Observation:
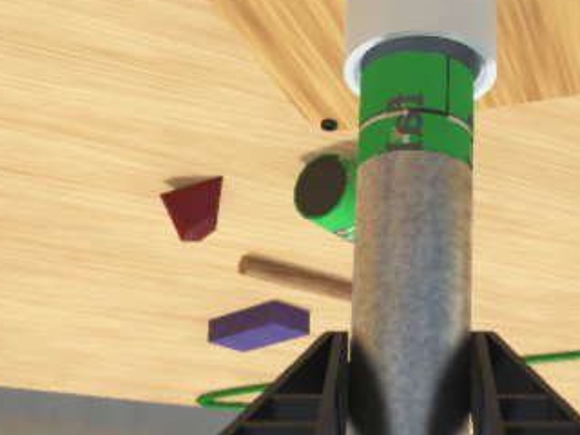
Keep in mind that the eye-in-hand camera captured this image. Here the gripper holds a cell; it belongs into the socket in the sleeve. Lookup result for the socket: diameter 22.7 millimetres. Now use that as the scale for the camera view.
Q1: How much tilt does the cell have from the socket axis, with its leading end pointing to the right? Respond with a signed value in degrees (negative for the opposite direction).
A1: 1
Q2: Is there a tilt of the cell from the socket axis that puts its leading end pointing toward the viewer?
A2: yes
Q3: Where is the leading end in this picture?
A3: (417, 80)
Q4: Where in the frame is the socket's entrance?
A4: (420, 74)
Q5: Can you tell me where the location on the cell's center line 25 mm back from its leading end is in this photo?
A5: (414, 207)
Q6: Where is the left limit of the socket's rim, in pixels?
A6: (359, 74)
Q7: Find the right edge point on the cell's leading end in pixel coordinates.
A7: (474, 81)
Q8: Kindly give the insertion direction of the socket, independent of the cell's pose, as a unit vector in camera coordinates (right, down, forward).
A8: [0.00, -0.97, 0.25]
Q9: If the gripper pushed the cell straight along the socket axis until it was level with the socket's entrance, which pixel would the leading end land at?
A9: (417, 70)
